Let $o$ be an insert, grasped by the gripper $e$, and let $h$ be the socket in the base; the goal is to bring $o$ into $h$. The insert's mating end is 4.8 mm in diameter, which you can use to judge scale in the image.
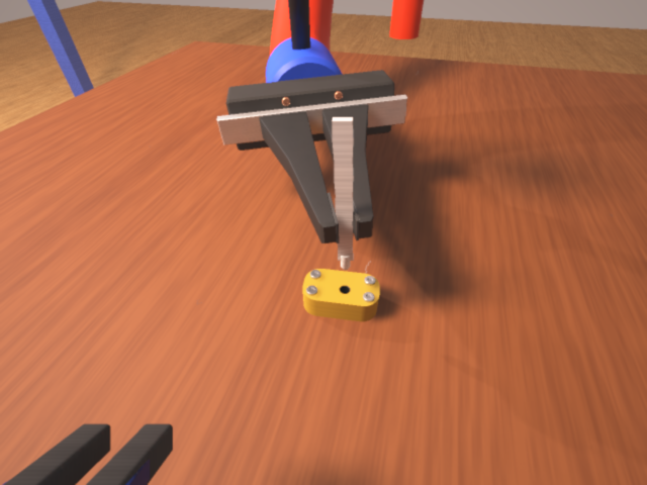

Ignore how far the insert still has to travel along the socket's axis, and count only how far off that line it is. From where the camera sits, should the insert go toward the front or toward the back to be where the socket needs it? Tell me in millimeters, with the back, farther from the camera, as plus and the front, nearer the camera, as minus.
+1.2 mm
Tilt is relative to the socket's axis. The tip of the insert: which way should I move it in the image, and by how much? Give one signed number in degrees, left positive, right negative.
3°
